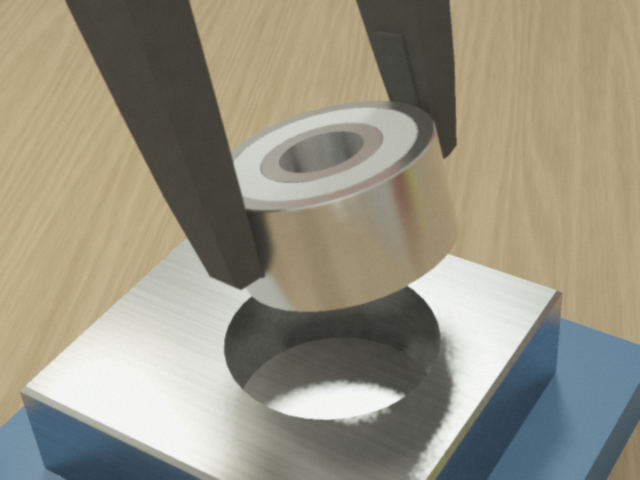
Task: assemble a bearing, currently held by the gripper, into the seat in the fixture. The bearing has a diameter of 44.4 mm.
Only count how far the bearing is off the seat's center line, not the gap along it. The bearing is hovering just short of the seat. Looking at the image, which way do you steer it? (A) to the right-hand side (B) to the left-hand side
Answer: B

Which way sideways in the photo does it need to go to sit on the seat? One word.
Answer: left

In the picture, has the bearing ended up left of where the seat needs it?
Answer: No

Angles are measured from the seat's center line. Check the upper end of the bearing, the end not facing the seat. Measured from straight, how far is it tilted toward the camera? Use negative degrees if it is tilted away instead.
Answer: -10.7°

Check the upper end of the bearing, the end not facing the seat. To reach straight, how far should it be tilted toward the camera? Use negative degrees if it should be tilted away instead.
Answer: 10.7°

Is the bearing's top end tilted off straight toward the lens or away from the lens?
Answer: Away from the lens, 10.7 degrees.

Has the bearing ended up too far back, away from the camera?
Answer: Yes

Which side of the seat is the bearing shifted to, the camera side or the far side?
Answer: The far side, 4.5 mm.

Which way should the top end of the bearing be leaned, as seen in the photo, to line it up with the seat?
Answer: Right

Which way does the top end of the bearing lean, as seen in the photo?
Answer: Left

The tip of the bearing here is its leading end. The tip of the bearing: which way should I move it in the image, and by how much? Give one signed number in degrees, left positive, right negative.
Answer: 10.7°
